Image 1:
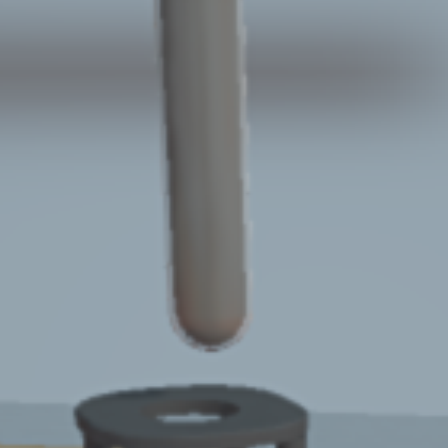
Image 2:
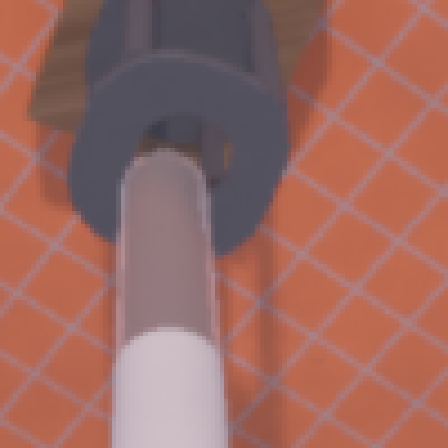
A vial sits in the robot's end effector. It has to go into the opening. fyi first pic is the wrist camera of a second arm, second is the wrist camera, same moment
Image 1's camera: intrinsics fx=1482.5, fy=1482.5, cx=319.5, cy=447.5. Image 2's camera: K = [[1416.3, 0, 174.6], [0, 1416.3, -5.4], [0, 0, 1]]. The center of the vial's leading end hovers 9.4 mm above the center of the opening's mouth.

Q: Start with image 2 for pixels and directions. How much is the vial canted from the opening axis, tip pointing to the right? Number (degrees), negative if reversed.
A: -1
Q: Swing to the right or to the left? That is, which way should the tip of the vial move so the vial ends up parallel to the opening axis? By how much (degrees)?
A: right, 1°
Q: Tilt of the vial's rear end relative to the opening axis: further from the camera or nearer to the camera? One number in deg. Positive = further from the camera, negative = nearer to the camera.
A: 0
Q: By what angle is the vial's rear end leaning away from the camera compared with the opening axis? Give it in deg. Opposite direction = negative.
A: 0
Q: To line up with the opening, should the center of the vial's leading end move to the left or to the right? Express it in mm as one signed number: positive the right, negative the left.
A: 3
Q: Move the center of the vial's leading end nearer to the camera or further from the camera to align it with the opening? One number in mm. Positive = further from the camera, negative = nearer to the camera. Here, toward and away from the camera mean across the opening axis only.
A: 2
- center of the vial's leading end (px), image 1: (212, 350)
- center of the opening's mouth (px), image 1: (189, 409)
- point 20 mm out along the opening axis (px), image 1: (186, 283)
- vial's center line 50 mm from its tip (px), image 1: (198, 19)
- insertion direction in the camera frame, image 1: [0.00, 0.97, 0.24]
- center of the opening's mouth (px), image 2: (183, 158)
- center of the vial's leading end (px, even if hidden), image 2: (163, 173)
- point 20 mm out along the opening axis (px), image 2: (184, 216)
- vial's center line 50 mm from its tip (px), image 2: (168, 356)
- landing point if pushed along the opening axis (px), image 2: (163, 148)
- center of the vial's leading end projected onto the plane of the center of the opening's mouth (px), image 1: (213, 408)
